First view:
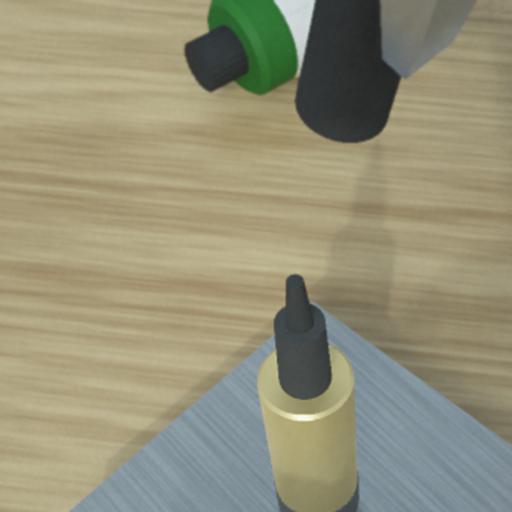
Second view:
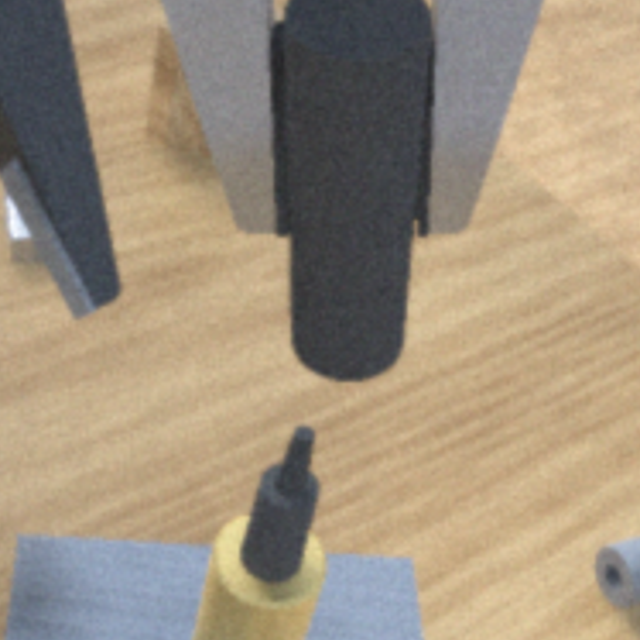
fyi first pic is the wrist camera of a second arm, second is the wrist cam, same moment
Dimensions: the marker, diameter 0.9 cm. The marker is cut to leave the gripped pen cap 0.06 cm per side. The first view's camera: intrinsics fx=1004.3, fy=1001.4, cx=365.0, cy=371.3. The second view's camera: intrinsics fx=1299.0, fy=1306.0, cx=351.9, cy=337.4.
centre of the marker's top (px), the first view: [294, 281]
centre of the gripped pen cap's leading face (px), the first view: [341, 108]
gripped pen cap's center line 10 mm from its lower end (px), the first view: [357, 49]
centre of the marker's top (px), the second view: [304, 433]
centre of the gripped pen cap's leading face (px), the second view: [347, 339]
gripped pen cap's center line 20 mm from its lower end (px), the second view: [351, 203]
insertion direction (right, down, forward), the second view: [-0.21, 0.72, 0.67]
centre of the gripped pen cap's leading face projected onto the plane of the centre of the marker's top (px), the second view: [302, 496]
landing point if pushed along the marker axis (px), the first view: [346, 244]

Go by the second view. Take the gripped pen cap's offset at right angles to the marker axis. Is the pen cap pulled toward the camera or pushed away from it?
pulled

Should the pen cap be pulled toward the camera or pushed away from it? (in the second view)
pushed

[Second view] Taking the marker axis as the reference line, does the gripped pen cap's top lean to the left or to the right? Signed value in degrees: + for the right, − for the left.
-9

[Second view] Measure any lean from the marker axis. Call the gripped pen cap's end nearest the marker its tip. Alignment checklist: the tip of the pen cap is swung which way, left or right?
right

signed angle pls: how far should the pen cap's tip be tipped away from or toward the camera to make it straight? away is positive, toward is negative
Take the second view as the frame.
-9°

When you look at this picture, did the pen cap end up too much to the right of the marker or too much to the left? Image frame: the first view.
right
